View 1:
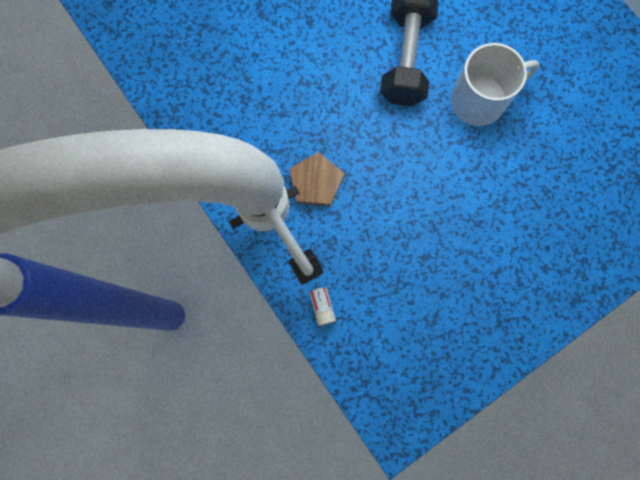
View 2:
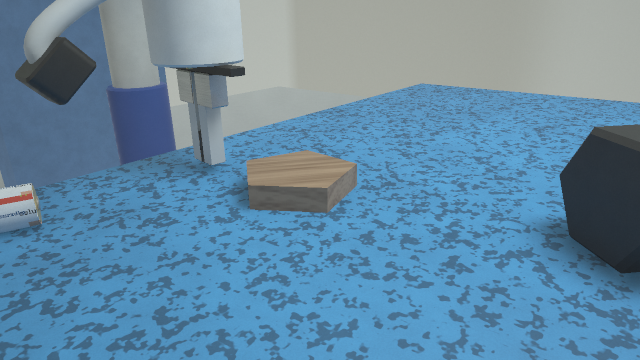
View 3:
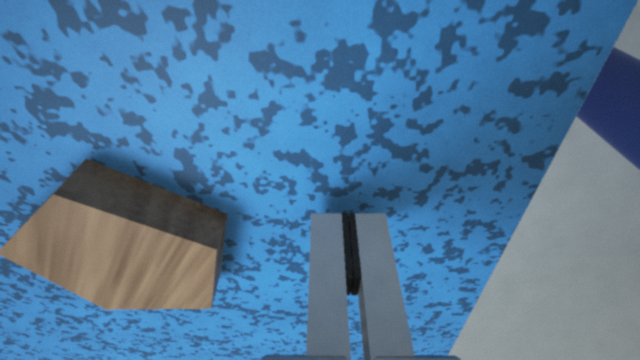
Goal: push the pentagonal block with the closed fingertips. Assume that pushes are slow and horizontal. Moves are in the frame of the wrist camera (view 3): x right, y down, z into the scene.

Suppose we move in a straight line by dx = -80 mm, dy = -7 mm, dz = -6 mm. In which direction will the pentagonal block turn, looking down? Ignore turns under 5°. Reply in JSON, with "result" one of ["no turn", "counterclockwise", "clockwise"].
{"result": "counterclockwise"}
